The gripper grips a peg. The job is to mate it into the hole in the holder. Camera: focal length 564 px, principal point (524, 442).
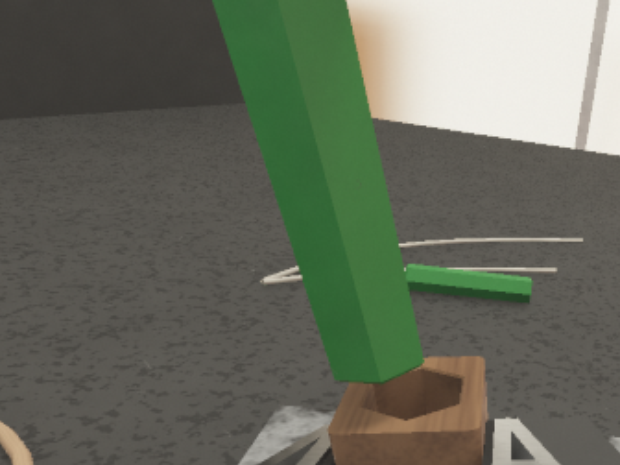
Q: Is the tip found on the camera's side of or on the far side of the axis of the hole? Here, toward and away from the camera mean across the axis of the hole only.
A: camera's side
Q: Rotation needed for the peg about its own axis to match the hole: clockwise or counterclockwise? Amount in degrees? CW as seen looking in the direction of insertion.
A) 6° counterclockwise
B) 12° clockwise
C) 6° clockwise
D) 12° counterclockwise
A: B
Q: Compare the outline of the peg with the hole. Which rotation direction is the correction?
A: Clockwise
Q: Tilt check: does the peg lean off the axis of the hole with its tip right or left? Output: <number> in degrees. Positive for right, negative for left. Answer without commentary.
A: +5
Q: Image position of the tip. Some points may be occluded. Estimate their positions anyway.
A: (380, 364)
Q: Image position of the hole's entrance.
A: (413, 390)
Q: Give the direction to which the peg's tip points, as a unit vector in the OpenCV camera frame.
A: [0.09, 0.82, 0.57]
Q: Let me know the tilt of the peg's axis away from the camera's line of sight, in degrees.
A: 66
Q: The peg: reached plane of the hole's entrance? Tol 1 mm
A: no
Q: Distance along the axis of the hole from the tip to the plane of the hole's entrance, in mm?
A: 7 mm
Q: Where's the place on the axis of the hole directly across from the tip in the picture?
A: (409, 357)
